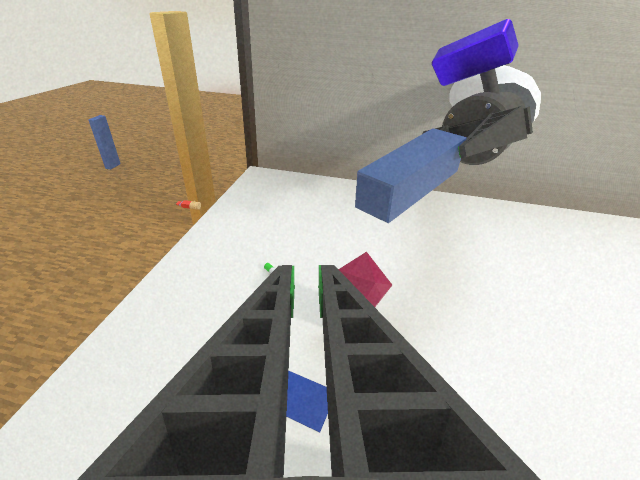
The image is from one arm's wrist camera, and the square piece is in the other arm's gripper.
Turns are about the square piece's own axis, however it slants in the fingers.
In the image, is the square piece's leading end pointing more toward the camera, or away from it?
Toward
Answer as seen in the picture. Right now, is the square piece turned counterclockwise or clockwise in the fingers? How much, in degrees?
Clockwise, 27 degrees
